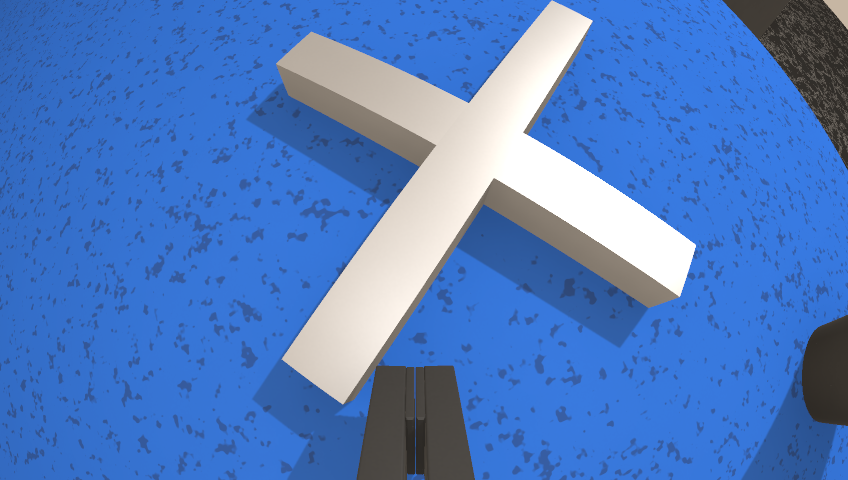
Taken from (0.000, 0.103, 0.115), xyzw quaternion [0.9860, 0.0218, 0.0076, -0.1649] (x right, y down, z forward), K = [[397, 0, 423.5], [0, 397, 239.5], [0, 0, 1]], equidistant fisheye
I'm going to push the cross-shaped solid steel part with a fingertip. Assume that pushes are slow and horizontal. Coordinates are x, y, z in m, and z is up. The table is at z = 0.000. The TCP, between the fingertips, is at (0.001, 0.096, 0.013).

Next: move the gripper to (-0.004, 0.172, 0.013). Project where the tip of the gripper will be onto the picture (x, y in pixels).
(410, 135)

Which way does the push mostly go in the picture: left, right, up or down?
up

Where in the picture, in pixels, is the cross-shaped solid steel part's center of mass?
(476, 154)

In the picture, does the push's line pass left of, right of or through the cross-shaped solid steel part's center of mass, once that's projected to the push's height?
Left of it

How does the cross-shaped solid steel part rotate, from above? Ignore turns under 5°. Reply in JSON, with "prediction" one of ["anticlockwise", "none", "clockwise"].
{"prediction": "clockwise"}

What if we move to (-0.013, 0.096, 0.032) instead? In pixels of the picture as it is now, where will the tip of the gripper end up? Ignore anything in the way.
(350, 400)
